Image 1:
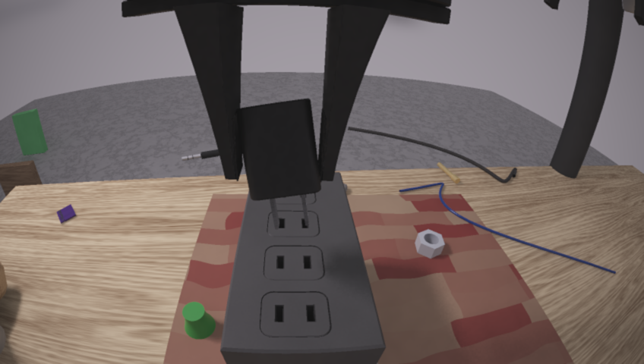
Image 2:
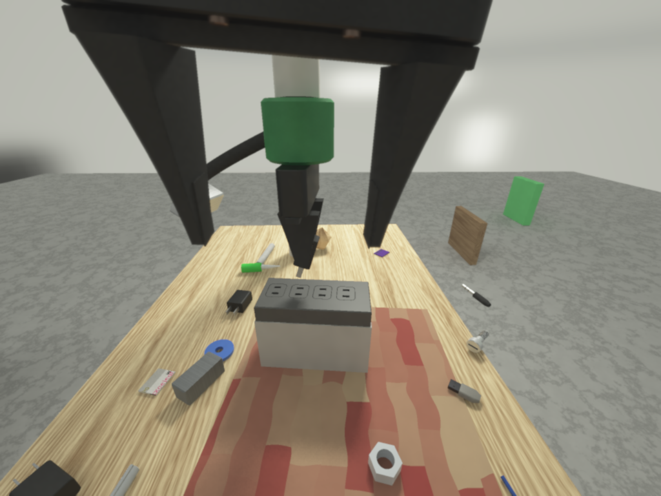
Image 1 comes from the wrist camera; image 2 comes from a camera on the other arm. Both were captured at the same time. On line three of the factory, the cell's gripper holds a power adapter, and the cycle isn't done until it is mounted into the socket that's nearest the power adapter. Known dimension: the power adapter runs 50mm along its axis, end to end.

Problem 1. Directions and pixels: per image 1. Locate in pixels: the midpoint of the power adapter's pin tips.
(292, 224)

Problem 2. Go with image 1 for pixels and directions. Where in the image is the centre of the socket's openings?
(293, 262)

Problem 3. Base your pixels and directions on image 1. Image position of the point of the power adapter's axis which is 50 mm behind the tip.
(274, 104)

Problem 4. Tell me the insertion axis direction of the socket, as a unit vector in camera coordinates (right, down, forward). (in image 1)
[-0.07, 0.85, 0.52]

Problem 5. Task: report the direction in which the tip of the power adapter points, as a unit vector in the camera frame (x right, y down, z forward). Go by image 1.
[0.12, 0.96, 0.27]

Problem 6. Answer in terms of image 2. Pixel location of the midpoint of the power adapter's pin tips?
(299, 275)

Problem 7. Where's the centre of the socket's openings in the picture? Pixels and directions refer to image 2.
(299, 291)

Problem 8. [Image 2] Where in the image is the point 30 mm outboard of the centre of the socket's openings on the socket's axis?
(298, 270)

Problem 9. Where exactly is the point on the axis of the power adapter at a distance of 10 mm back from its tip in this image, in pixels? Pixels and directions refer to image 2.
(301, 267)

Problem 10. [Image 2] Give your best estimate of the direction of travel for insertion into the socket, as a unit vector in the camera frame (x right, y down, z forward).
[0.00, 0.90, 0.45]

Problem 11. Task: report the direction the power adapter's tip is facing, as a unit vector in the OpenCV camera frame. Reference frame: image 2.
[-0.30, 0.91, 0.30]

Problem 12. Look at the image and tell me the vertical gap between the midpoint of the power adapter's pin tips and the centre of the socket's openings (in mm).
23 mm

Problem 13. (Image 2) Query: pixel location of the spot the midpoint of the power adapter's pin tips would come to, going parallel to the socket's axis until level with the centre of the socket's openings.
(299, 290)

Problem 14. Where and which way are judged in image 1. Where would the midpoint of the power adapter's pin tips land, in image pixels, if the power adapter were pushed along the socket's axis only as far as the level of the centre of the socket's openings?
(291, 261)

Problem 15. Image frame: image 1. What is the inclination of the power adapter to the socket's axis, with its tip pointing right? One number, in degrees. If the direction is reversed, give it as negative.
9

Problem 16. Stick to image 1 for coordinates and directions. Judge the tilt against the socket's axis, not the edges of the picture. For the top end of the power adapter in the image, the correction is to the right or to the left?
right

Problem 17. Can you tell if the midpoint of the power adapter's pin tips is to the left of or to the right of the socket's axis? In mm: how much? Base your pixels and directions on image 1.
left, 1 mm

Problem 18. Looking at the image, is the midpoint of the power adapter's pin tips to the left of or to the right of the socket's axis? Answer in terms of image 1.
left

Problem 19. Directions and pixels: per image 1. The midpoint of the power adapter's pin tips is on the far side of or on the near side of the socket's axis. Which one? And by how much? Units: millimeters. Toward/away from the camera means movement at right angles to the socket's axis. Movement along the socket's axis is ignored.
far side, 1 mm

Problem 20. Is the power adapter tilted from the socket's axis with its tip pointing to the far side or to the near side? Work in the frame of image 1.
near side

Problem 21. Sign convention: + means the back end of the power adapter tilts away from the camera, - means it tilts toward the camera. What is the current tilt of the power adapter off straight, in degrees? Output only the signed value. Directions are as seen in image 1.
+17
